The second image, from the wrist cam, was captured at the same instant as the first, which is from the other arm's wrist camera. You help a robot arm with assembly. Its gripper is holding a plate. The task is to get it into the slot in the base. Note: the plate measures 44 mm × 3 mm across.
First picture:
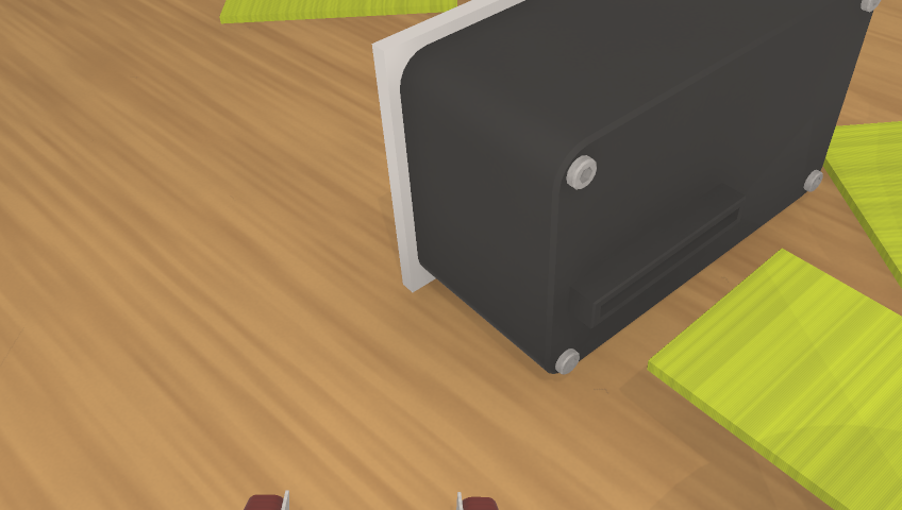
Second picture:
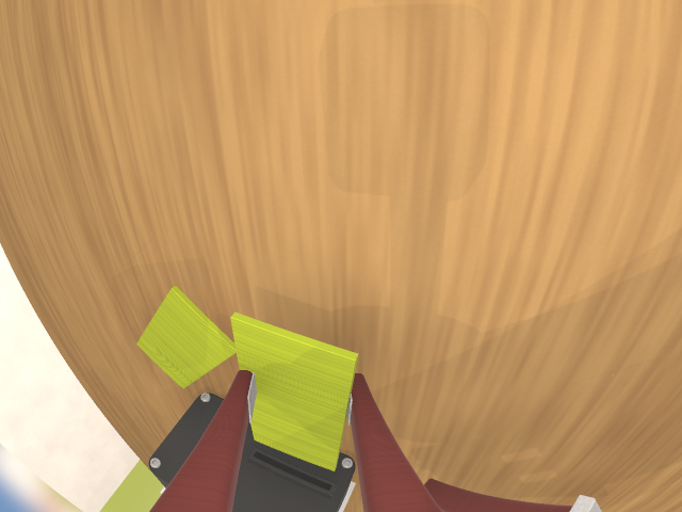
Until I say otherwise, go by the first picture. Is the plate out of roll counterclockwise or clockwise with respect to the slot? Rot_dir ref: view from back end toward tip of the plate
counterclockwise

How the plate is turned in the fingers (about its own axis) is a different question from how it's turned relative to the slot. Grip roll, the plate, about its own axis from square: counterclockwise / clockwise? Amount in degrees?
clockwise, 22°

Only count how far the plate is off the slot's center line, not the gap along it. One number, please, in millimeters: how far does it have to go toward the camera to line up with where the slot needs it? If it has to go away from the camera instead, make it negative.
+4.5 mm

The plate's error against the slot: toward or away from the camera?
Away

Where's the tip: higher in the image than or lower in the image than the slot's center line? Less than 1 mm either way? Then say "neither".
lower

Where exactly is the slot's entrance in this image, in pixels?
[673, 260]

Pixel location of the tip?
[717, 305]

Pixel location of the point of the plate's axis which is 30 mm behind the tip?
[849, 391]

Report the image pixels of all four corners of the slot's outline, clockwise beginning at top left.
[601, 306], [739, 207], [736, 219], [599, 318]

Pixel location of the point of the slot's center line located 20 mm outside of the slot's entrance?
[752, 311]

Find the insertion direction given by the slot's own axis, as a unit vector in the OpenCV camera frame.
[-0.63, -0.51, 0.58]

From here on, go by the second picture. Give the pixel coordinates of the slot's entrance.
[291, 471]

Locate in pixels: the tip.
[294, 454]

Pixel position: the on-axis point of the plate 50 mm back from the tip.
[292, 404]

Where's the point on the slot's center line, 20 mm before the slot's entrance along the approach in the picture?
[291, 456]

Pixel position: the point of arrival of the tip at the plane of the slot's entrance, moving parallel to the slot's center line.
[294, 462]

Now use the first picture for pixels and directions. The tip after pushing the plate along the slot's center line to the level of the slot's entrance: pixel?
[672, 276]

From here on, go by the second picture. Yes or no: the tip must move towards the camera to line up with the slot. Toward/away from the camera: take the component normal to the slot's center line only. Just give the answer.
yes

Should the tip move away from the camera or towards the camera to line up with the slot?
towards
